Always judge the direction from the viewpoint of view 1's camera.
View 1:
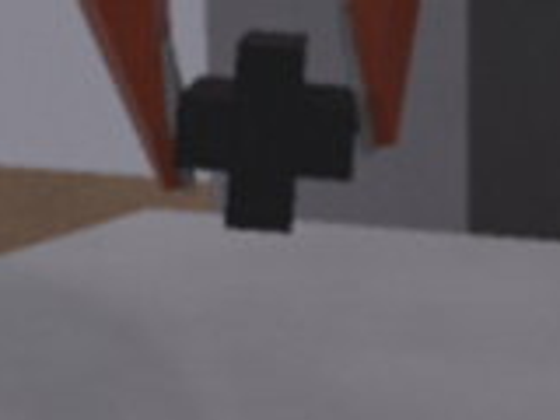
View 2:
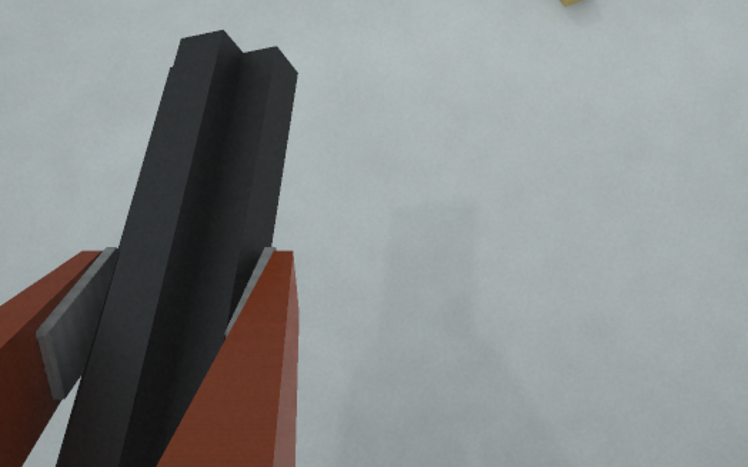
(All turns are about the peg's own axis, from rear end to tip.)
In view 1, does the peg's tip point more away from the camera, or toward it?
toward
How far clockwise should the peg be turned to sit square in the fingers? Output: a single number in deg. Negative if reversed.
-16
